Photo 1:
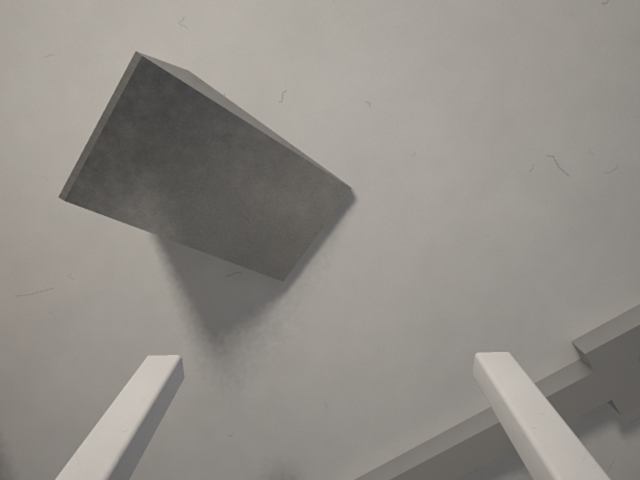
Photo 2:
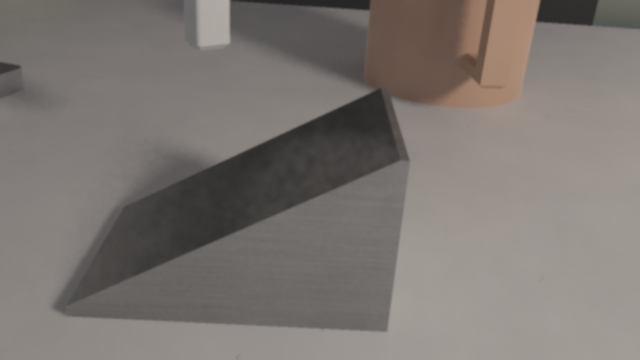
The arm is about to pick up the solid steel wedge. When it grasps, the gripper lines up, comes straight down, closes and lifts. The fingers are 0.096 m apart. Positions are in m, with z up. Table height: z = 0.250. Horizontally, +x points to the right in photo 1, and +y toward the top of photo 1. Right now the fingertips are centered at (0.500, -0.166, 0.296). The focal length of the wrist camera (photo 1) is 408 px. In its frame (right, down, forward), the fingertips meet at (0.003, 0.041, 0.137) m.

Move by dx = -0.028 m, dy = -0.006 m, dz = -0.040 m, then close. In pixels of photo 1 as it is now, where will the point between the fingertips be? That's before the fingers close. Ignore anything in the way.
(263, 321)

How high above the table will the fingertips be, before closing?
0.006 m

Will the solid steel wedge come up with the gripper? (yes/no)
no

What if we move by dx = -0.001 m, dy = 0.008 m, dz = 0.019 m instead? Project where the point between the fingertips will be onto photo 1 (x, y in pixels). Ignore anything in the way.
(325, 376)

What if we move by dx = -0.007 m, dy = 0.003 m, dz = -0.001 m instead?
(308, 354)
